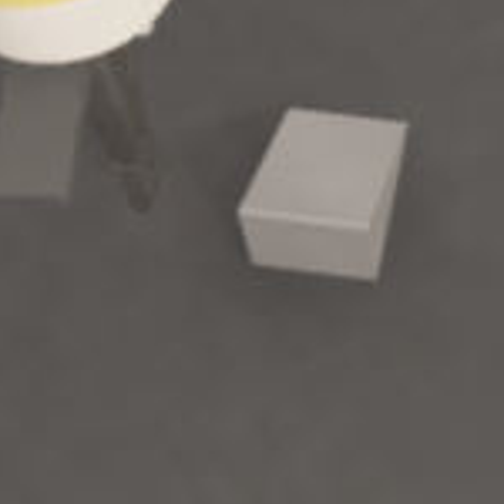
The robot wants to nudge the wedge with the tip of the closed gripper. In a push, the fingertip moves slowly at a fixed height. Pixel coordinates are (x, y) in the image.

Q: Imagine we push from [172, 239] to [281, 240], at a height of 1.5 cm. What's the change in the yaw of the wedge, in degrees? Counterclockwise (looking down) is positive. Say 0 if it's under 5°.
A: 15

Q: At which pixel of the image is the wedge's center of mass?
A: [323, 198]

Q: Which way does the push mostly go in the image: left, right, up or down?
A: right
